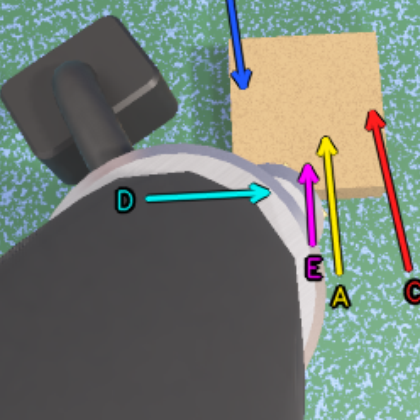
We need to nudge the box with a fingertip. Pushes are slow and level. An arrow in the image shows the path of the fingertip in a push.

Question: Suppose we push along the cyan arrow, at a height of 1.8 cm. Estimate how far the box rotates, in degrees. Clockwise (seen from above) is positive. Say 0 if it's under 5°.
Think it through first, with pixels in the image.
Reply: The push goes from (148, 198) to (266, 192).
In the image, it goes mostly right.
The center of mass is at (305, 119).
The push's line passes below the center of mass.
Pushing right, below the center of mass, turns it counterclockwise.
Answer: -20
